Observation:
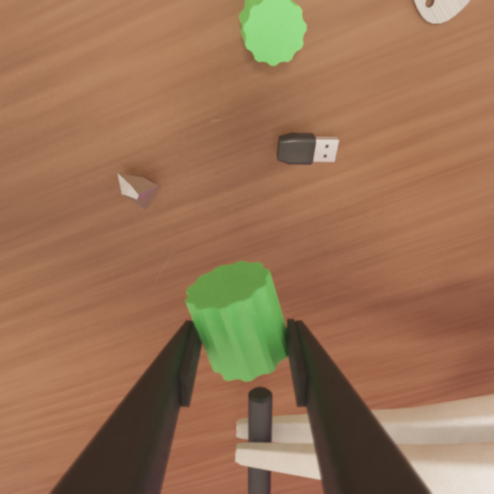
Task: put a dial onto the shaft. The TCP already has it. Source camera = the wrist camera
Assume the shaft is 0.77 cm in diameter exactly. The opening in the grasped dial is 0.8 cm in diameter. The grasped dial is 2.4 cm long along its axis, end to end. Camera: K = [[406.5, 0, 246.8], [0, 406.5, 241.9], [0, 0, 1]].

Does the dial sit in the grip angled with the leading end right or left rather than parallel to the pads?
right
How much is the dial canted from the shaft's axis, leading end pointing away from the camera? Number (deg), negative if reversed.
+7
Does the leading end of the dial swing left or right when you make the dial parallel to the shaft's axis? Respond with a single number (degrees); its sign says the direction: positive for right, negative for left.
-16
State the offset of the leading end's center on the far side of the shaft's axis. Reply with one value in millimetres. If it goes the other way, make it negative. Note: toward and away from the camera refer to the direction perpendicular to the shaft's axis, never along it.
-0.1
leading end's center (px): [250, 351]
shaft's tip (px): [260, 392]
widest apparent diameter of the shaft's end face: 20 px
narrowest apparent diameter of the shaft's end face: 13 px
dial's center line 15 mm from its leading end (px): [236, 310]
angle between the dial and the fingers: 83 degrees
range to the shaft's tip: 13.3 cm
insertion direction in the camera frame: [0.00, 0.96, 0.29]
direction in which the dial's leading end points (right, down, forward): [0.27, 0.88, 0.39]
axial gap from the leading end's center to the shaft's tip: 14.4 mm
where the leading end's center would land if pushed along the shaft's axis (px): [250, 392]
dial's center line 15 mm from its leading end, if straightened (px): [250, 305]
